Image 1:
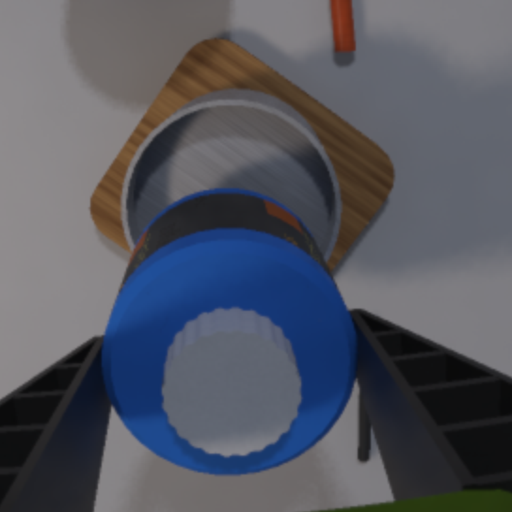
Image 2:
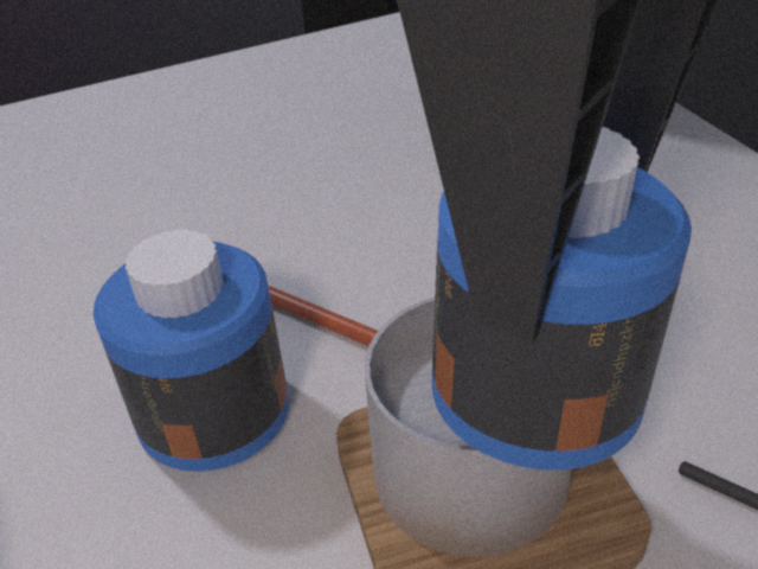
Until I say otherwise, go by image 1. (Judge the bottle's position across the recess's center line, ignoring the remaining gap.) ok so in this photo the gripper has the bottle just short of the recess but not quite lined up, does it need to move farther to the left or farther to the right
farther to the right

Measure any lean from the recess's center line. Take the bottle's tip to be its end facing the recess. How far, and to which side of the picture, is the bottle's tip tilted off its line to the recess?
3.6° to the left

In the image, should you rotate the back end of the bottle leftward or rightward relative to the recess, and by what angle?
Leftward, 3.6°

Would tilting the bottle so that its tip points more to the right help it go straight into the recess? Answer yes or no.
yes

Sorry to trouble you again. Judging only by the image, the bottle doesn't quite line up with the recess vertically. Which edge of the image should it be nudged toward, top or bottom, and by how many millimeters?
Top, 18.8 mm

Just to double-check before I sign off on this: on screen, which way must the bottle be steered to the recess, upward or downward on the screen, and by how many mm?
Upward, 18.8 mm

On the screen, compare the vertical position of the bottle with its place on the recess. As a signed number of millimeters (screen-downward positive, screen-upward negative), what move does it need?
-18.8 mm
